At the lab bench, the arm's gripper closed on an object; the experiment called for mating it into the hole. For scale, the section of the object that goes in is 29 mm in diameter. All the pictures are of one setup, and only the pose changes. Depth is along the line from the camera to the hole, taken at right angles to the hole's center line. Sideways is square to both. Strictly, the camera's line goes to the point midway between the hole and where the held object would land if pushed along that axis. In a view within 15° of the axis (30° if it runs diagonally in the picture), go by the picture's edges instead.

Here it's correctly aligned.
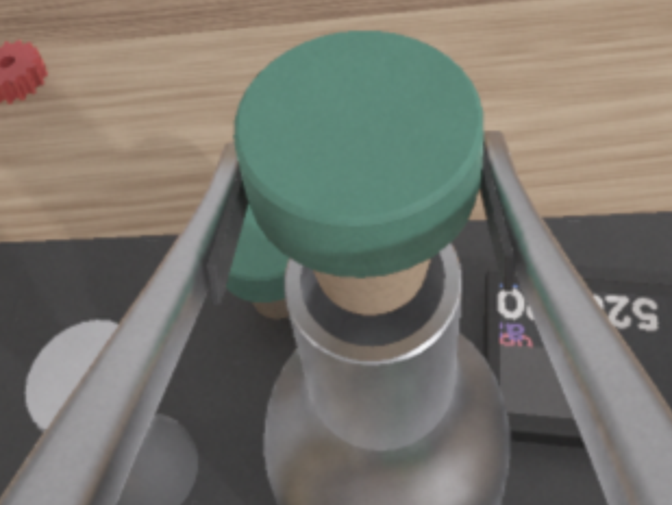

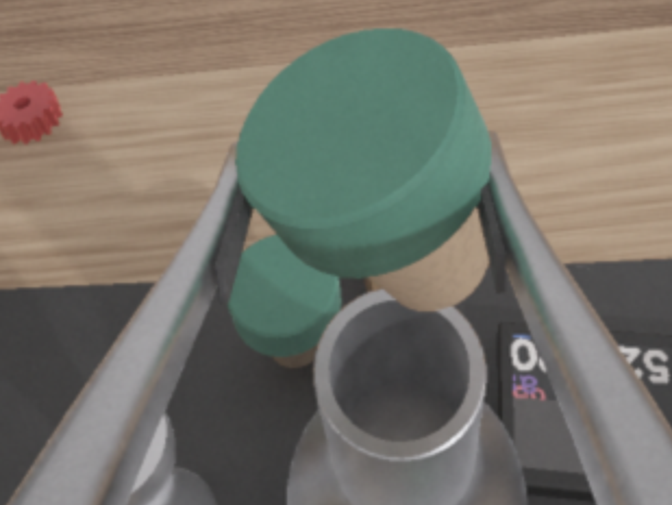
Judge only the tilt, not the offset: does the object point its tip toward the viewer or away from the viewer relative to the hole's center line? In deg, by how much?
toward, 1°

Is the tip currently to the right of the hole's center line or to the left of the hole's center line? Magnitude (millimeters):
right, 7.6 mm

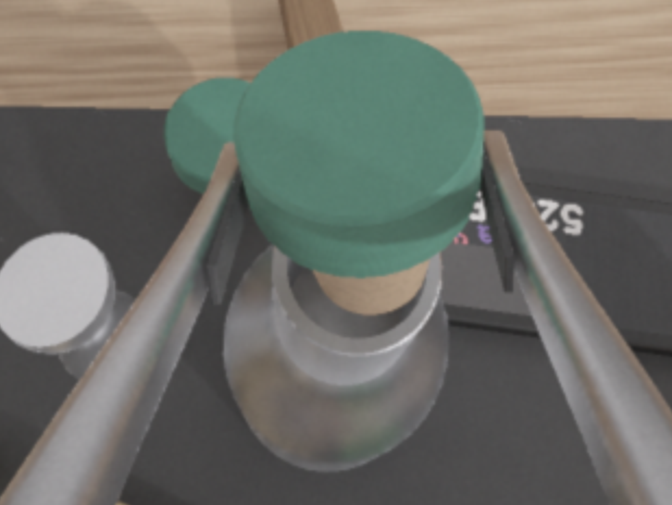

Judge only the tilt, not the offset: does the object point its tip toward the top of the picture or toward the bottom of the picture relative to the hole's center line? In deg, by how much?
down, 15°

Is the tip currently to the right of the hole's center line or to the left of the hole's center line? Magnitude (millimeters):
right, 2.1 mm

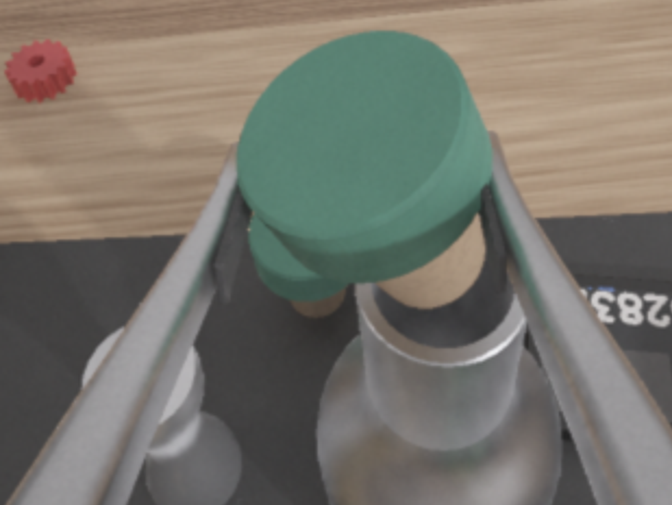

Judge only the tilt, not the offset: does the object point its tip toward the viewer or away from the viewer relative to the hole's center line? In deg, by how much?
away, 3°

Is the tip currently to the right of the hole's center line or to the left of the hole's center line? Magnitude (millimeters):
left, 2.6 mm

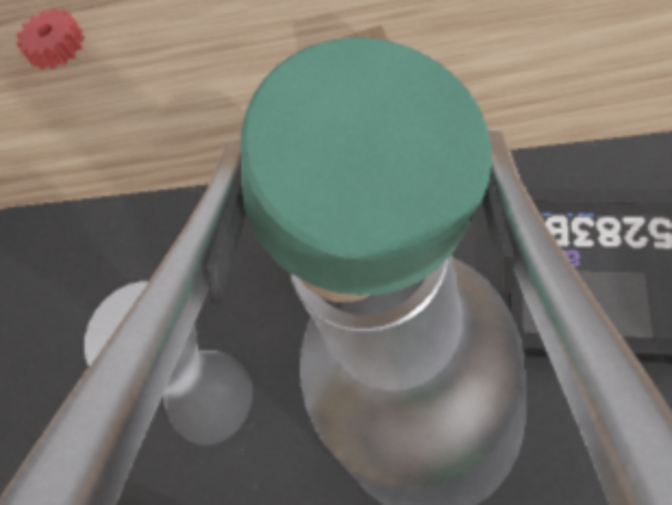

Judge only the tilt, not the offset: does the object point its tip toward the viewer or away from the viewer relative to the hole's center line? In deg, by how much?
away, 7°

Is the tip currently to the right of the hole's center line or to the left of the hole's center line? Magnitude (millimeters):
left, 4.8 mm

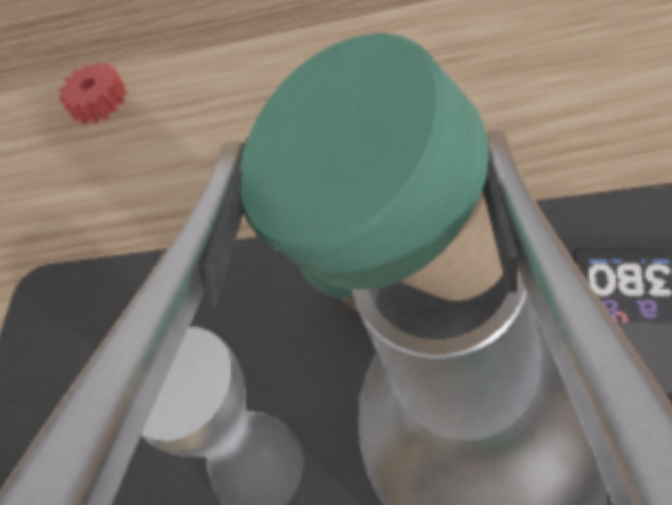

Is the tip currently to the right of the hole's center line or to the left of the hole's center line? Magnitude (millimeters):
right, 5.9 mm

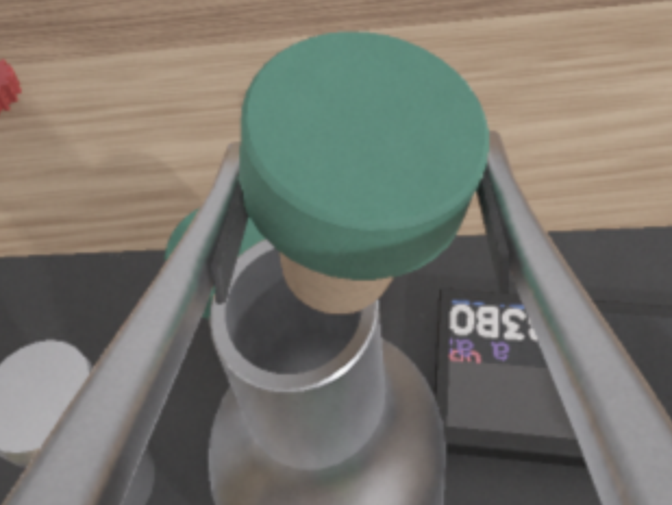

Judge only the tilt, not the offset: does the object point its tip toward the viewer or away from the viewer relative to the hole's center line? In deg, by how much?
away, 3°

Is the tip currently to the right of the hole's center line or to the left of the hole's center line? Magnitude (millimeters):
right, 10.5 mm

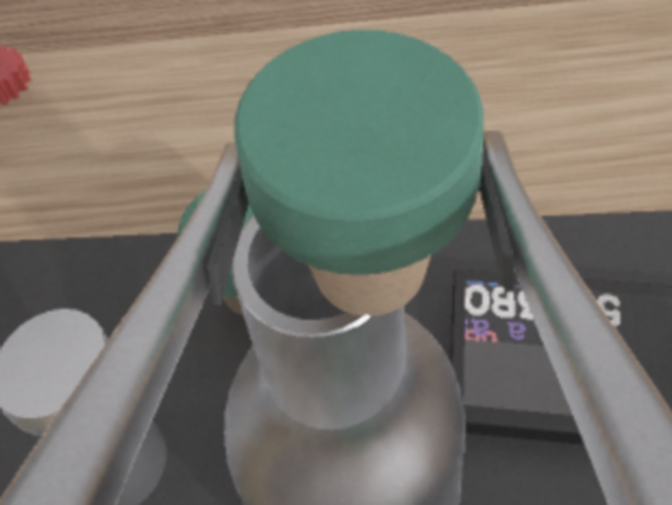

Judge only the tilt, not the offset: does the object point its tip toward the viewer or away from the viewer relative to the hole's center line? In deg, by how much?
0°

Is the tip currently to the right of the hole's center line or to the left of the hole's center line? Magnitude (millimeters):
right, 10.6 mm
